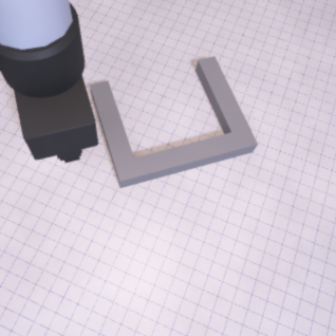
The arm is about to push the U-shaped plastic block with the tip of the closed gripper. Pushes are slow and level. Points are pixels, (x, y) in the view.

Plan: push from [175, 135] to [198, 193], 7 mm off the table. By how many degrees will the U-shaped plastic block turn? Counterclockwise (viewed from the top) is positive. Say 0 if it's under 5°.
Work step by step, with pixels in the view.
In the view, it goes mostly down.
The center of mass is at [175, 129].
The push's line passes through the center of mass.
Pushing down, through the center of mass, slides it with almost no turn.
Answer: 0
